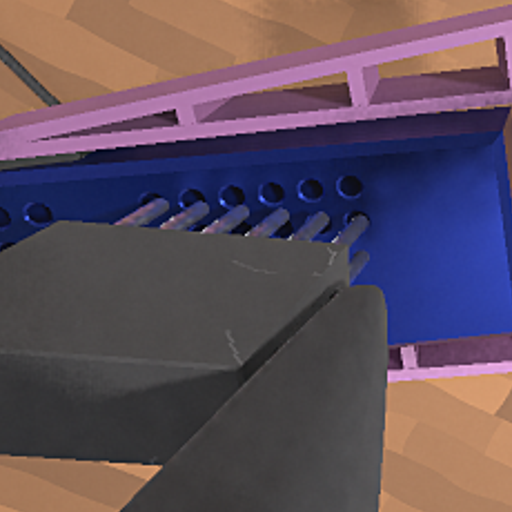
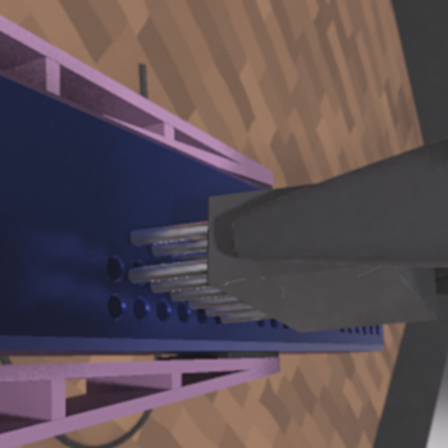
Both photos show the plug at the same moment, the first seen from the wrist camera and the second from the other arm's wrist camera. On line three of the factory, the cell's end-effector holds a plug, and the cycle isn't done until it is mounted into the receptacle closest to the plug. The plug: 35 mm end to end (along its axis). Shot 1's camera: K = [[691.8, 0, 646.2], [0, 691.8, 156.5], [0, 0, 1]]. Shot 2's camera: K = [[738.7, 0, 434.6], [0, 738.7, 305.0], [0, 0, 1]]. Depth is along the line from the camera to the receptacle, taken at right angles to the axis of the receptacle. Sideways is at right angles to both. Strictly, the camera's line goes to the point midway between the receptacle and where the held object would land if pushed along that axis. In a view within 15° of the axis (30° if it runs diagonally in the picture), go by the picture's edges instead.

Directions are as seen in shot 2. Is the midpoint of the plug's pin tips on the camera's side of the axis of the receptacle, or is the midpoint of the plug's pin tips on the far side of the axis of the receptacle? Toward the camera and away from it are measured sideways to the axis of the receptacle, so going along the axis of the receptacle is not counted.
camera's side
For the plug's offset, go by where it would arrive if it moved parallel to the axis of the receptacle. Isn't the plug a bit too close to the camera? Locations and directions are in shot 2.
Yes
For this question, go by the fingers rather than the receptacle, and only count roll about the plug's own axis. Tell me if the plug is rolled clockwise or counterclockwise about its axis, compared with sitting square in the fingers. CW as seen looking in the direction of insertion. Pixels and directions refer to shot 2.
clockwise
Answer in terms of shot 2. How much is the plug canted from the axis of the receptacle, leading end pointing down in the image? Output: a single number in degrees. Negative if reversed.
+1
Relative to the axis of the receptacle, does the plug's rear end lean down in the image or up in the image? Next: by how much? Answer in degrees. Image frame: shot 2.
1 degree up
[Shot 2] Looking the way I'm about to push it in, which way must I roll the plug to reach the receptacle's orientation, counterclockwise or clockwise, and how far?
Counterclockwise, 9°.
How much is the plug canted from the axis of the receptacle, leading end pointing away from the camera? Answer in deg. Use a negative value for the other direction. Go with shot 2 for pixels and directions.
-5
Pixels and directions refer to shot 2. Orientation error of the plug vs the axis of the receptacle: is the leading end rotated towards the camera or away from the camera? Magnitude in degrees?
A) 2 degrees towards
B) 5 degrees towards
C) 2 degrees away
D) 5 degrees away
B
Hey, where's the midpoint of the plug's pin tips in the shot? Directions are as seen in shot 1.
(263, 231)
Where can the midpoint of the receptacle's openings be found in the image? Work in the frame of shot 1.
(256, 213)
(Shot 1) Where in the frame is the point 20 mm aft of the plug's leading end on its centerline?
(165, 314)
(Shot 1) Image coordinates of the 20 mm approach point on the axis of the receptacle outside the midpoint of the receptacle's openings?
(175, 283)
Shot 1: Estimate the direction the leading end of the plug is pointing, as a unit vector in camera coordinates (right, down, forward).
[-0.01, -0.33, 0.94]
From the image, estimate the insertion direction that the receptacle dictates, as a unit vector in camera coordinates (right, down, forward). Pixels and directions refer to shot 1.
[-0.10, -0.30, 0.95]
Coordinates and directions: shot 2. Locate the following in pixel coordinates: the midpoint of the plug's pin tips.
(183, 281)
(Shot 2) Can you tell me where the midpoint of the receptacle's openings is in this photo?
(173, 294)
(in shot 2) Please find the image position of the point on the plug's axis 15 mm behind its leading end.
(281, 271)
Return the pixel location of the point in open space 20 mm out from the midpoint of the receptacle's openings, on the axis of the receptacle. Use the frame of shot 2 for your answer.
(296, 283)
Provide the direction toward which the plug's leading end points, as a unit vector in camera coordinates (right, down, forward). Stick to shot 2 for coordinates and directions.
[-0.98, 0.10, 0.16]
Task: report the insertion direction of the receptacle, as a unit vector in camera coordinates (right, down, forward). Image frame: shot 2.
[-0.97, 0.07, 0.25]
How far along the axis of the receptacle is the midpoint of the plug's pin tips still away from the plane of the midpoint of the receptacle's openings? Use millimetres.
2.9 mm
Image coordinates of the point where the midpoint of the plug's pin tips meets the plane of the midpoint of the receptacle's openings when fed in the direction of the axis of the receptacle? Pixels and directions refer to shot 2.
(166, 283)
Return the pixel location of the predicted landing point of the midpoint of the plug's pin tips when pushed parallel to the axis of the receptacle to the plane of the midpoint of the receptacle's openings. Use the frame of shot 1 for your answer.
(272, 222)
